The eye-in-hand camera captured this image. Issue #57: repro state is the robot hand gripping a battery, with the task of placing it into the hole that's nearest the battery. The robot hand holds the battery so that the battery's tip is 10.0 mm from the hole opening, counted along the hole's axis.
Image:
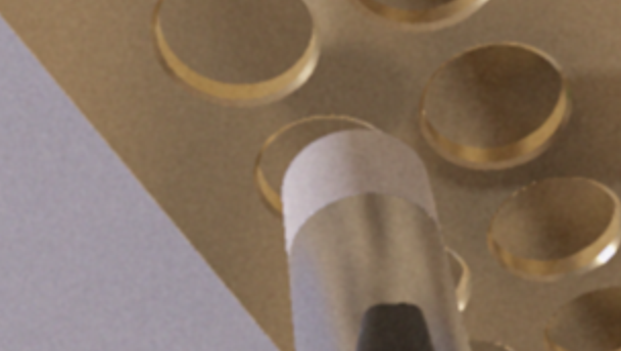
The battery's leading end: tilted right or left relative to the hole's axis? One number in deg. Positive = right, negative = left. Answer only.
-3
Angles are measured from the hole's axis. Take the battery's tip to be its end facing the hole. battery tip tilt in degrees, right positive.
-3
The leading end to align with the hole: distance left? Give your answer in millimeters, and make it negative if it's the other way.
3.3
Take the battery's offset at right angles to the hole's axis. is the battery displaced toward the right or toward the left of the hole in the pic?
toward the right
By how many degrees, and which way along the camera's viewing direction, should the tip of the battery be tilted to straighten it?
4° toward the camera
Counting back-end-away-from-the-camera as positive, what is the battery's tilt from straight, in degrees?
-4 degrees
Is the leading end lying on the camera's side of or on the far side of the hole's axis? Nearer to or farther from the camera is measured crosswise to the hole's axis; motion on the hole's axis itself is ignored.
camera's side
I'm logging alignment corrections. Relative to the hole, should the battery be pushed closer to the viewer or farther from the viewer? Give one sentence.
It should be pushed farther from the viewer.
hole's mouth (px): (329, 177)
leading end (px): (355, 190)
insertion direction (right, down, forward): [-0.11, -0.71, 0.70]
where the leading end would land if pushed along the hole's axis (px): (352, 141)
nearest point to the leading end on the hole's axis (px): (331, 226)
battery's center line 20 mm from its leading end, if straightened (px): (364, 302)
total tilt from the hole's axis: 5°
